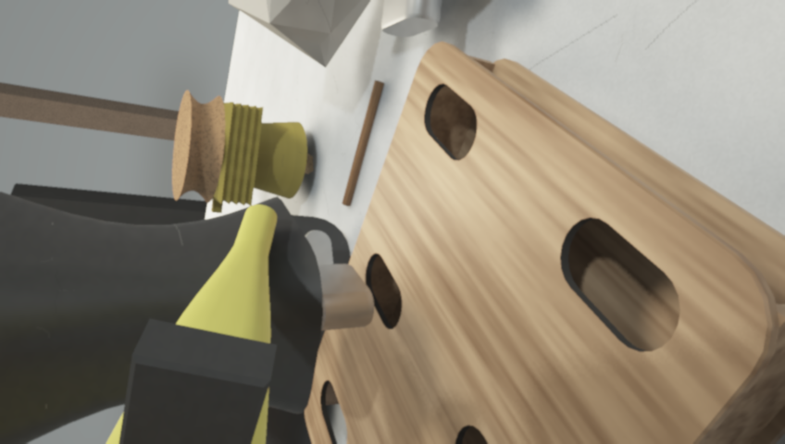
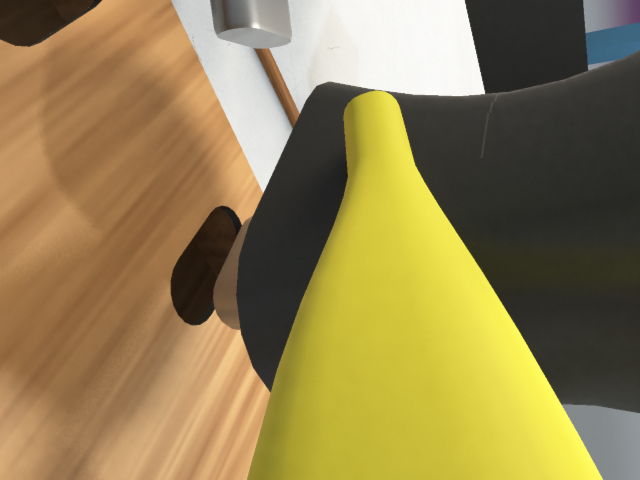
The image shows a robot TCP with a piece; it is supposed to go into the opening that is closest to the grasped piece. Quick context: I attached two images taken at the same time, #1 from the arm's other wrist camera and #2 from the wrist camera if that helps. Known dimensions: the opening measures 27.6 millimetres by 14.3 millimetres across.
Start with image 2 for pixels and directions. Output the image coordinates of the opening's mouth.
(211, 262)
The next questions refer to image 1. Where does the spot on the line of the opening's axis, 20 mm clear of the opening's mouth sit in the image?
(319, 288)
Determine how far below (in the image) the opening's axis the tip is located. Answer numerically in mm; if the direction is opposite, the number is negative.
1
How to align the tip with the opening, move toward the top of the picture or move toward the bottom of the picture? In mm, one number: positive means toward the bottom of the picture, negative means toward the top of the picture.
-1
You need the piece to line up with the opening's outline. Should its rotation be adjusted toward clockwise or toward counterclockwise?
It should be adjusted toward clockwise.
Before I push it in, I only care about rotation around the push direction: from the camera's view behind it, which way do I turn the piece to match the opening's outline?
Clockwise
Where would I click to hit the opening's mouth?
(382, 289)
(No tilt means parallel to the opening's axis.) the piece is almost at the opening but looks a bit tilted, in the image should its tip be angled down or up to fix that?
its tip should be angled down.
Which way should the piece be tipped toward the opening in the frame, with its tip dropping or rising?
dropping
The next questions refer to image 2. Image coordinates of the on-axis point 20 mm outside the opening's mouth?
(301, 258)
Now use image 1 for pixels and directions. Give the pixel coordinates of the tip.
(358, 293)
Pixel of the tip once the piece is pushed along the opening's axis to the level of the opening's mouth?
(385, 294)
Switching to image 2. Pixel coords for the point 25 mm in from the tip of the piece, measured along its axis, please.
(365, 258)
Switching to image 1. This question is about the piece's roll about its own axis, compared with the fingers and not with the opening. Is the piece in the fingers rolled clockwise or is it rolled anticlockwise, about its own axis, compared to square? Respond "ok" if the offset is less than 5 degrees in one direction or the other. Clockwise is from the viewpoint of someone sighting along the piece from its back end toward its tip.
Anticlockwise
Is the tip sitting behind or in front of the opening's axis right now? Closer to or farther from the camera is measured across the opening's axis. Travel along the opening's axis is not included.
In front
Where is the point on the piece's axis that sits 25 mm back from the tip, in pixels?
(272, 299)
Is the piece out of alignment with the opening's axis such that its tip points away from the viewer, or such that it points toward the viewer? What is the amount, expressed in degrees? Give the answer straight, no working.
1.5 degrees toward
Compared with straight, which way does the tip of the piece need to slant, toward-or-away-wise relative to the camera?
Away from the camera
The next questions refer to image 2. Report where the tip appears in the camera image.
(244, 269)
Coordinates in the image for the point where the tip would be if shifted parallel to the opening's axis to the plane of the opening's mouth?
(206, 271)
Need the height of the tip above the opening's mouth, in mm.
9
